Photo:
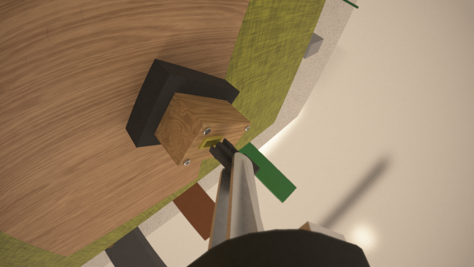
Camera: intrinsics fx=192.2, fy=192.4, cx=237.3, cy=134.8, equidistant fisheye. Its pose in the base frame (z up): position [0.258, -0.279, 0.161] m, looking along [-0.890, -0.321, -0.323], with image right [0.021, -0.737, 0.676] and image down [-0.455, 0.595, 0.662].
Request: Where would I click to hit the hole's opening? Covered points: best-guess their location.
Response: (212, 143)

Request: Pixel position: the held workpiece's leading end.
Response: (217, 144)

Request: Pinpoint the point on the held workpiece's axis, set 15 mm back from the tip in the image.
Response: (229, 156)

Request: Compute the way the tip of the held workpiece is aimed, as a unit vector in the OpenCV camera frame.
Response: [-0.69, -0.66, 0.29]

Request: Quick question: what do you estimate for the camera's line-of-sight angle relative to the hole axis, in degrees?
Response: 68°

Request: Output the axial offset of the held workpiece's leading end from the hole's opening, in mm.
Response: 2.1 mm

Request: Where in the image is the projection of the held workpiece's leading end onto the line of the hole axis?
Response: (213, 145)

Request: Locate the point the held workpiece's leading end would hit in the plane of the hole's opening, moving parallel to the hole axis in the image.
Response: (215, 142)

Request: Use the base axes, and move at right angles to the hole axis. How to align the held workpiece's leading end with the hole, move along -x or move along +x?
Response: +x

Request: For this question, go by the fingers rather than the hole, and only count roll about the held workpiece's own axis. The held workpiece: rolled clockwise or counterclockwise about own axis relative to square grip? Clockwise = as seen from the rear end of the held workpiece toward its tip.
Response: counterclockwise

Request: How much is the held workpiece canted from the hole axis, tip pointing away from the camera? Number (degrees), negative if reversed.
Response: -2

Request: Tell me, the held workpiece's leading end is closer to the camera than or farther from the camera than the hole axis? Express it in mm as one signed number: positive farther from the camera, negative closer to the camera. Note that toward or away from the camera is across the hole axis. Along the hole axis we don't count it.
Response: +4.4

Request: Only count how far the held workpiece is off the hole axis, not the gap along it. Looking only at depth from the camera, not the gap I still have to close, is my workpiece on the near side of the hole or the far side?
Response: It's on the far side.

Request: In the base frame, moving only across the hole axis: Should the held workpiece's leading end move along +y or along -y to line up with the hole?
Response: +y

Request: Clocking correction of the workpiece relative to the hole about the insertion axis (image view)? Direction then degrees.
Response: CW 23 deg

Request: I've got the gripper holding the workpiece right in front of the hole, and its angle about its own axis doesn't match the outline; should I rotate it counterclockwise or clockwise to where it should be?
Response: Rotate it 23° clockwise.

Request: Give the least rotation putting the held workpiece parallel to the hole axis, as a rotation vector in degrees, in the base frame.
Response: [-2, 2, 0]

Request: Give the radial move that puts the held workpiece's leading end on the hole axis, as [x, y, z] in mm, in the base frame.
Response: [3.8, 3.4, 0.0]

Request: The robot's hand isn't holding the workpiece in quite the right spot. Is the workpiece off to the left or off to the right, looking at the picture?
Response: It's off to the right.

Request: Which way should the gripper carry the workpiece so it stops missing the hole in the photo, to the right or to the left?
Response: It should carry it to the left.
